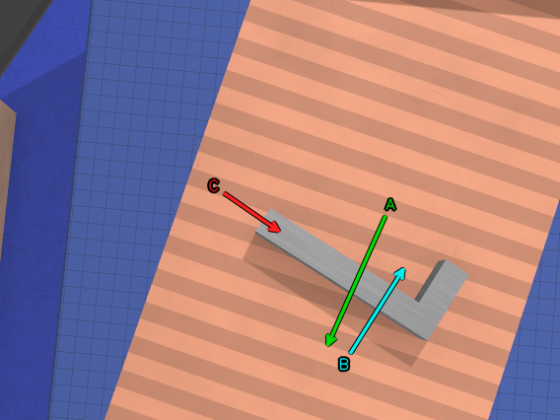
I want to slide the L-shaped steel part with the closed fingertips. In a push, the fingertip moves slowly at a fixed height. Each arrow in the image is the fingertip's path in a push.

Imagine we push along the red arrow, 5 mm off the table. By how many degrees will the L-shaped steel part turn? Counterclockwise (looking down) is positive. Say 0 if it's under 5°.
0
